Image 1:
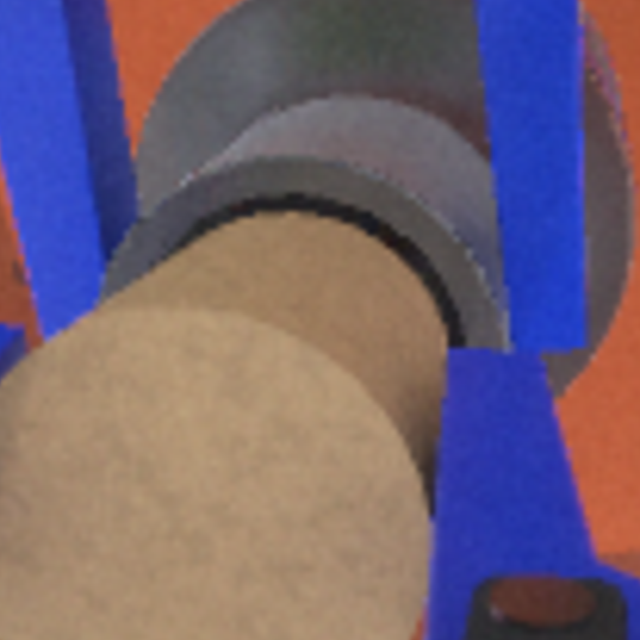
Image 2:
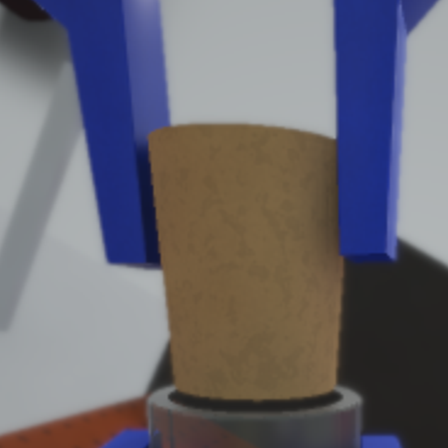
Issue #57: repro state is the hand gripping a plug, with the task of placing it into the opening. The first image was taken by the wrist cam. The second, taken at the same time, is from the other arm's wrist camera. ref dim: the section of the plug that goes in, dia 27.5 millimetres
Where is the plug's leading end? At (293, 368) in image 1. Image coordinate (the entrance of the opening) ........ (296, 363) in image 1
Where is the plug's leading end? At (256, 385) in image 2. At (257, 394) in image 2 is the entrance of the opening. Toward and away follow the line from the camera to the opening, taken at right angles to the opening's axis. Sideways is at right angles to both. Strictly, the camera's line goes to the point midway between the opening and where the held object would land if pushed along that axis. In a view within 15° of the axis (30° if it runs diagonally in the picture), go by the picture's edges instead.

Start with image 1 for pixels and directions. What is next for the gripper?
It's lined up and straight, so guide it straight in.
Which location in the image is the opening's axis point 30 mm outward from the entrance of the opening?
(215, 499)
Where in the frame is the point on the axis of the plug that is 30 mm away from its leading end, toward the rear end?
(210, 507)
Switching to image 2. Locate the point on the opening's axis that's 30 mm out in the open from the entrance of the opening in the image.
(253, 197)
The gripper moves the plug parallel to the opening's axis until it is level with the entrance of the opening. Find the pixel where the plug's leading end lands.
(256, 394)
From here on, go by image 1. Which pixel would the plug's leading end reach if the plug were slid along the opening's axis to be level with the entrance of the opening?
(297, 362)
